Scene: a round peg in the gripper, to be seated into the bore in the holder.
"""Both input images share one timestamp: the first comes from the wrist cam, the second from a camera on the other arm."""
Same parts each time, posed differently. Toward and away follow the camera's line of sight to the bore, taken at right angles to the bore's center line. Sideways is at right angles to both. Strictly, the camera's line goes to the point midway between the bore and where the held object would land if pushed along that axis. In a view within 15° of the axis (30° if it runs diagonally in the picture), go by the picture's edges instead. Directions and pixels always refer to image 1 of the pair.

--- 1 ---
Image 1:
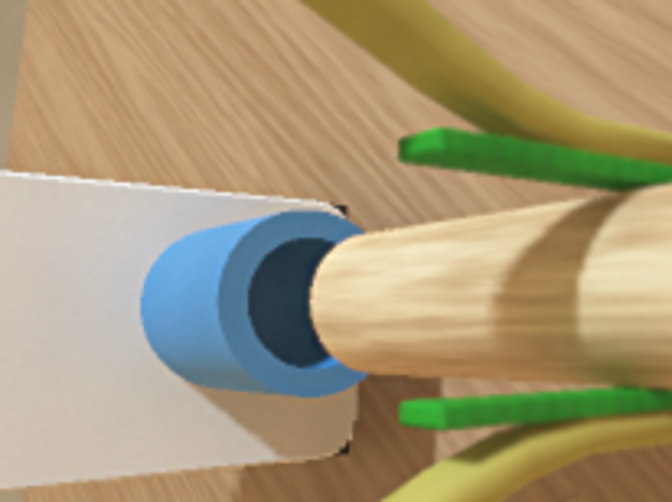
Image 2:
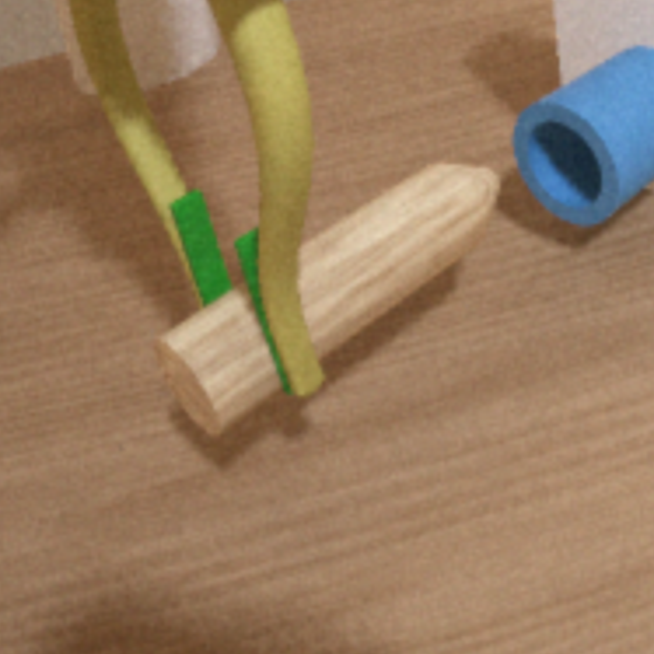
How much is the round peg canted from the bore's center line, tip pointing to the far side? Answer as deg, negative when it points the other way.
0

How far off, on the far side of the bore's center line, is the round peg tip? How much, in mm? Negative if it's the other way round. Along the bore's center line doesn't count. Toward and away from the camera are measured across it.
-8

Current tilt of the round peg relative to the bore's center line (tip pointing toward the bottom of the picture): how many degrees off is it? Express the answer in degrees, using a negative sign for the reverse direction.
0
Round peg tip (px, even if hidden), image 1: (337, 305)

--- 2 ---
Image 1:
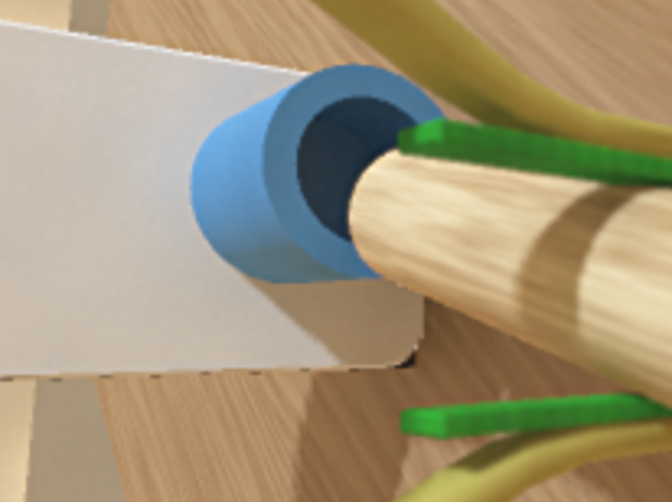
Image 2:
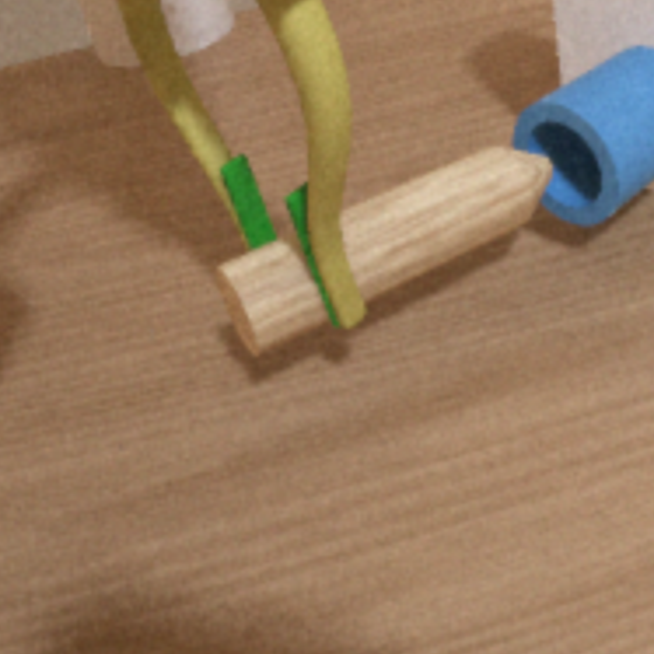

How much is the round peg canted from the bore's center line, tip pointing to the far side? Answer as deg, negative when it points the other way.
+5

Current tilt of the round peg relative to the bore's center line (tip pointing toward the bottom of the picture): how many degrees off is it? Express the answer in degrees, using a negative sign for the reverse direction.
-11
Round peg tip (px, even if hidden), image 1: (383, 206)

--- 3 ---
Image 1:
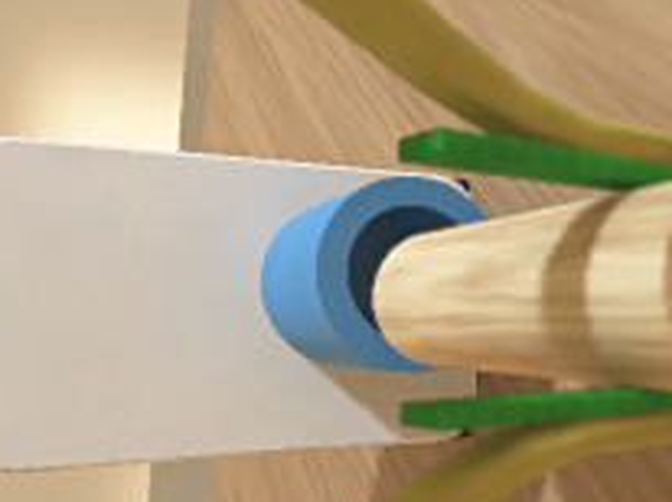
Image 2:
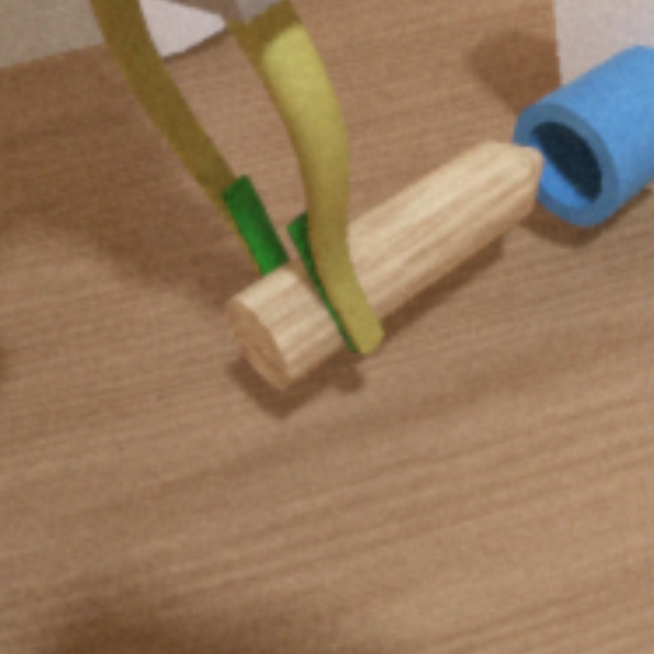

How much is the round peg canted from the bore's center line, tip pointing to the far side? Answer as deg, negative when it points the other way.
0

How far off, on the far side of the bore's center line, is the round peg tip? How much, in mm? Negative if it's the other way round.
-4

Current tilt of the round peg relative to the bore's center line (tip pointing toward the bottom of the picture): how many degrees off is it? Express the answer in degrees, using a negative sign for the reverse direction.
-1
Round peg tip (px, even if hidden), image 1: (410, 300)

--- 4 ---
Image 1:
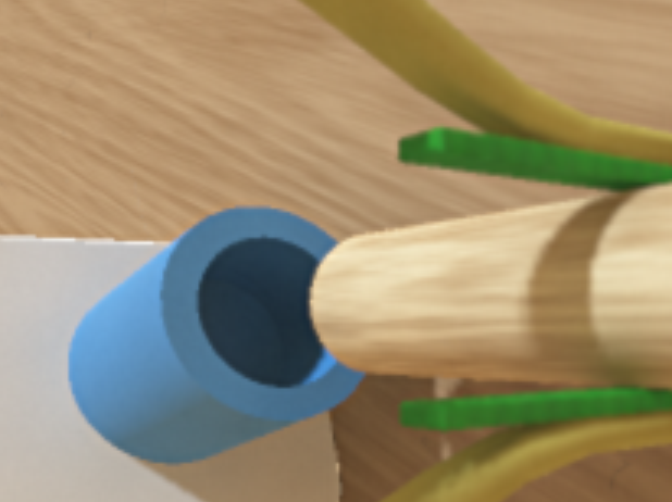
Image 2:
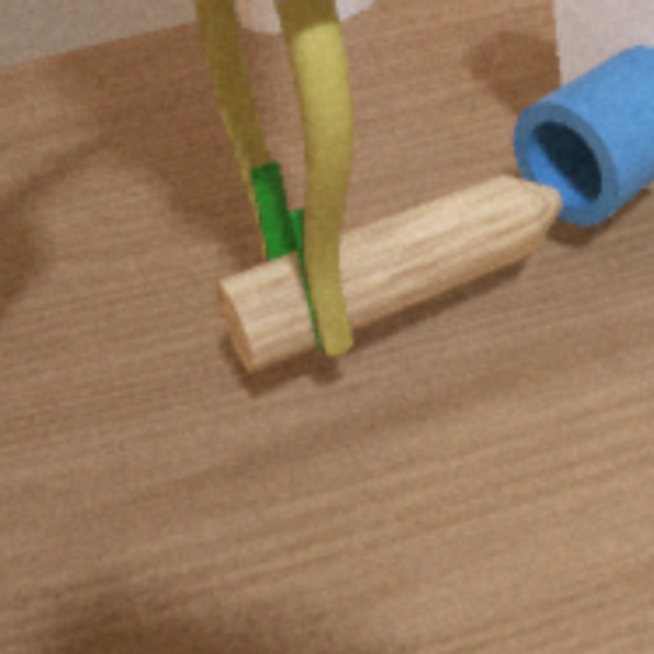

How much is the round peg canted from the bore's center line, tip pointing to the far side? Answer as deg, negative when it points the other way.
+10

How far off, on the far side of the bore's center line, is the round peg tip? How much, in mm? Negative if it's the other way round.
+7

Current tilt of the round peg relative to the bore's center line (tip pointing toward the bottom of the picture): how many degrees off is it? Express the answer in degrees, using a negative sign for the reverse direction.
-11
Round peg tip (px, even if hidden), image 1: (337, 305)
